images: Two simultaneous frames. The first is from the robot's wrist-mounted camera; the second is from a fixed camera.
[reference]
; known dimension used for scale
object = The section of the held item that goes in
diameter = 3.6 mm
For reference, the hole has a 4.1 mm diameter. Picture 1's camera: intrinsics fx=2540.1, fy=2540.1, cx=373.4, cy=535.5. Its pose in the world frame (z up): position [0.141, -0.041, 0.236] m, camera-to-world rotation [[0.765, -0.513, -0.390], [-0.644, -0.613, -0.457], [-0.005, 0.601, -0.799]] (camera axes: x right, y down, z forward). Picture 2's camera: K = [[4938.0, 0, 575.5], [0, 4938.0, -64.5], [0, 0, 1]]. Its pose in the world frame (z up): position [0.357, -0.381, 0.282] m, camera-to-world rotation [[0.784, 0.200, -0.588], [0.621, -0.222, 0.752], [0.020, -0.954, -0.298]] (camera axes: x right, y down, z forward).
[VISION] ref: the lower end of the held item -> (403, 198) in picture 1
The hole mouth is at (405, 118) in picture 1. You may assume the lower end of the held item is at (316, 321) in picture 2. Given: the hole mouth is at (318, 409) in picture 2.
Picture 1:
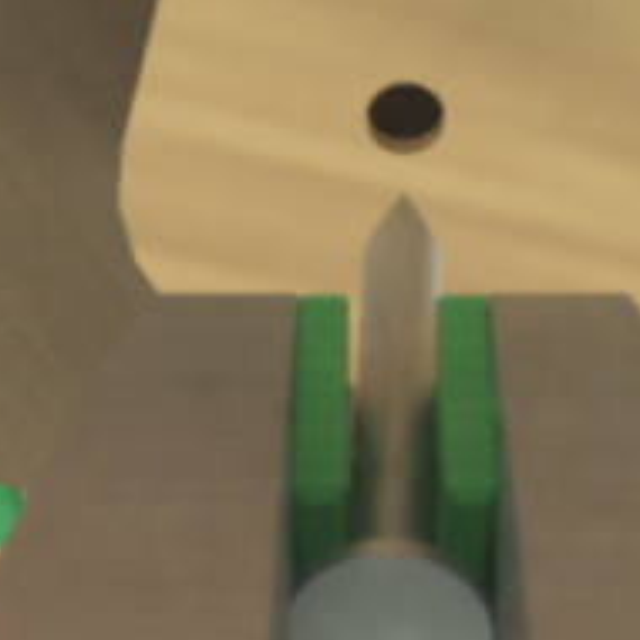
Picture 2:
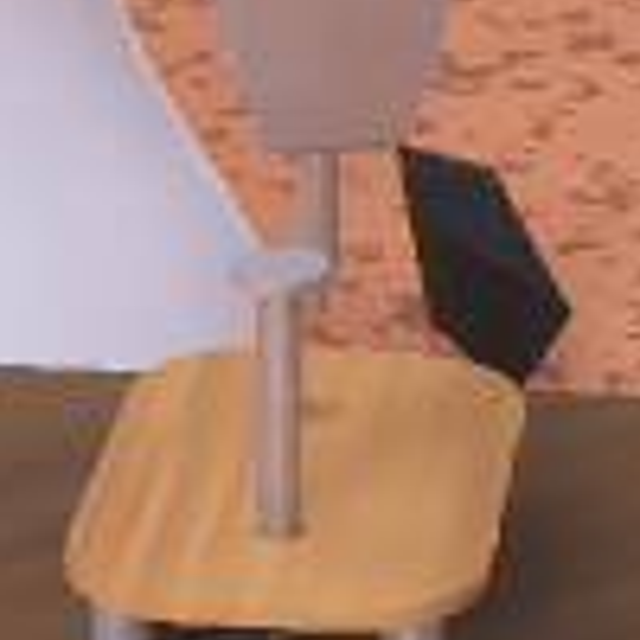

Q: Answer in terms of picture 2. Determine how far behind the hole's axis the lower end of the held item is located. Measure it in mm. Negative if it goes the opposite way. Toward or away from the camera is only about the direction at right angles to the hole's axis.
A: 0.1
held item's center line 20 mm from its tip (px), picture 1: (395, 427)
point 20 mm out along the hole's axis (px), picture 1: (407, 326)
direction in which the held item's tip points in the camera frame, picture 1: [0.03, -0.60, 0.80]
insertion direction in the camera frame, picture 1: [0.00, -0.60, 0.80]
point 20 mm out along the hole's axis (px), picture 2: (319, 187)
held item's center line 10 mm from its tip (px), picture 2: (317, 209)
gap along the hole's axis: 8.0 mm
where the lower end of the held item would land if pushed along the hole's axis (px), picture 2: (316, 408)
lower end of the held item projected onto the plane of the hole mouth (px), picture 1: (403, 122)
